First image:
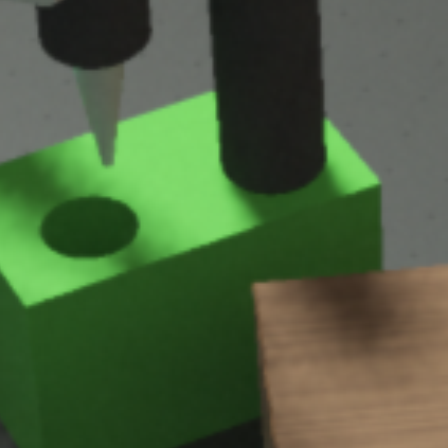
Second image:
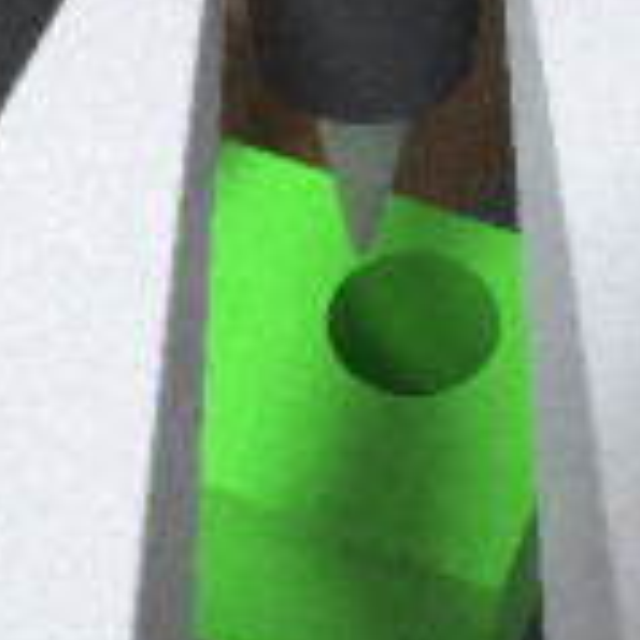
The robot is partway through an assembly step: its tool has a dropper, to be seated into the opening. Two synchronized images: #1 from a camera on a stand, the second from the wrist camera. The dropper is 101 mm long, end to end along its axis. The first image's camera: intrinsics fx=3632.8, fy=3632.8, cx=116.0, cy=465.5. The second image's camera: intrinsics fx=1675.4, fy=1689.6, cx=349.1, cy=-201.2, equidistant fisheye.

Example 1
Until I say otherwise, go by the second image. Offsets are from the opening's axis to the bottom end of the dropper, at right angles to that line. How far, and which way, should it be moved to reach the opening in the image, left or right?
5.1 mm right
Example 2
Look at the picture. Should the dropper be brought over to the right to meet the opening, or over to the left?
right
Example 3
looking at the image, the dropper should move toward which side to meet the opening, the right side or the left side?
the right side
